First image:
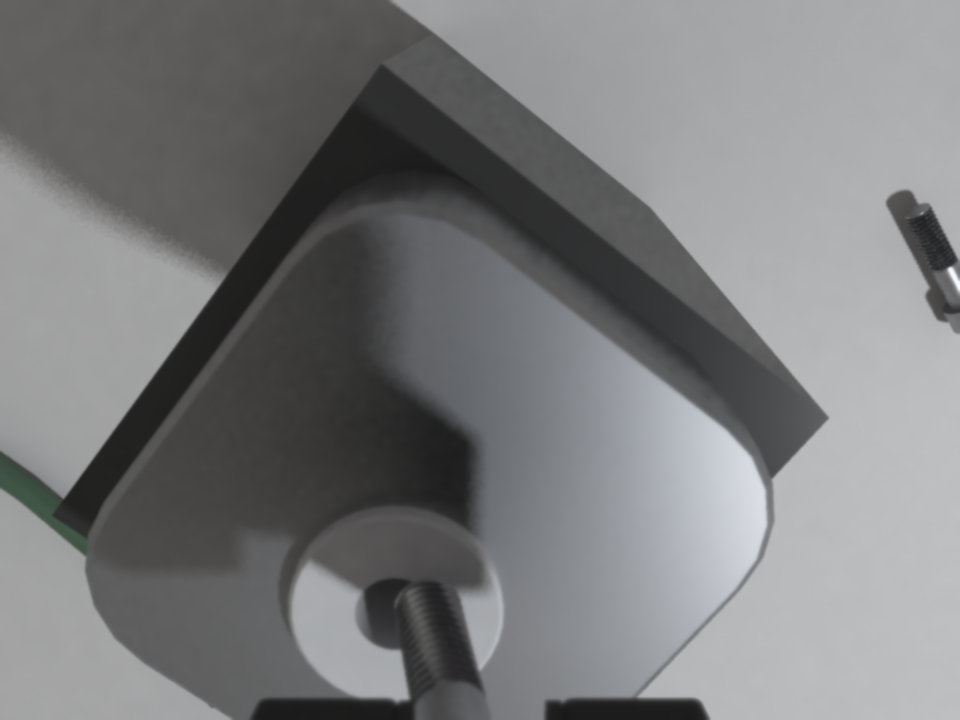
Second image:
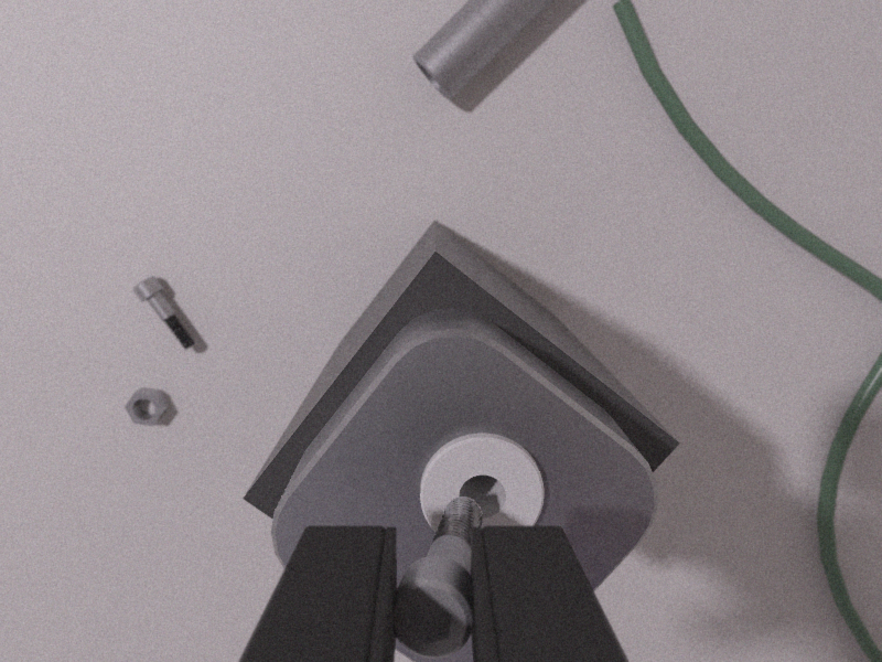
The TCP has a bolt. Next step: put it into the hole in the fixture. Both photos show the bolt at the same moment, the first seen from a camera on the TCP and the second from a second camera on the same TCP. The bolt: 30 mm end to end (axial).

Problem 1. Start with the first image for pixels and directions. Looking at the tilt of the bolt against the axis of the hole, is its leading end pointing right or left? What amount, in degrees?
left, 11°

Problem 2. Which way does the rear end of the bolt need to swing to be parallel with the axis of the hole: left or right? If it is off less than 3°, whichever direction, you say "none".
left

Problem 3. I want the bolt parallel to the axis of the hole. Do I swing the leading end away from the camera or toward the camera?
away

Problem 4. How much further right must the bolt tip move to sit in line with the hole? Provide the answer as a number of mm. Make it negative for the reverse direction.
-2.7

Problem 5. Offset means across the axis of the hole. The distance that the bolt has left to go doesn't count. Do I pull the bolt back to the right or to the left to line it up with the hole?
left

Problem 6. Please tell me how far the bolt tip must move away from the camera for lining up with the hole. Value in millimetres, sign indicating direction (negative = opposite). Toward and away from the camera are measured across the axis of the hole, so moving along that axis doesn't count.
2.4

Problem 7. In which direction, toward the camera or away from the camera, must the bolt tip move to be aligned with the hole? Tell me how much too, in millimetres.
away, 2.4 mm

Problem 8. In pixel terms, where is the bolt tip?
(426, 604)

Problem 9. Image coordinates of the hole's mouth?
(395, 614)

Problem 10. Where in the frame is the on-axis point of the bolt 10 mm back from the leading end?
(443, 679)

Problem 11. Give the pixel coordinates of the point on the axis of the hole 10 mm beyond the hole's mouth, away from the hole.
(386, 679)

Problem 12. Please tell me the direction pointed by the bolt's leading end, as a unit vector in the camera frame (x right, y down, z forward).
[-0.17, -0.39, 0.90]

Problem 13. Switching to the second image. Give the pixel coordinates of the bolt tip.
(464, 514)

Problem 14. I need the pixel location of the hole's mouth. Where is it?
(482, 496)

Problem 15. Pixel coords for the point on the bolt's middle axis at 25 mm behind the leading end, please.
(436, 599)

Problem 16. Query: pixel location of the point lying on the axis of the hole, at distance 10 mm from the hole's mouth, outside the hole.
(487, 530)

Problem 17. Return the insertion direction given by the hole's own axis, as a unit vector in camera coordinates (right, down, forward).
[0.00, -0.21, 0.98]

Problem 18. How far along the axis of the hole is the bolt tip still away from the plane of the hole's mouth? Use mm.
1.8 mm

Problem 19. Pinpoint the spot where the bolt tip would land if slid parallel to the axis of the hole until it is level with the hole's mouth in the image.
(463, 508)

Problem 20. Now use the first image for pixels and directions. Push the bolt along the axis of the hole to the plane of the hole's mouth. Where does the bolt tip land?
(427, 594)
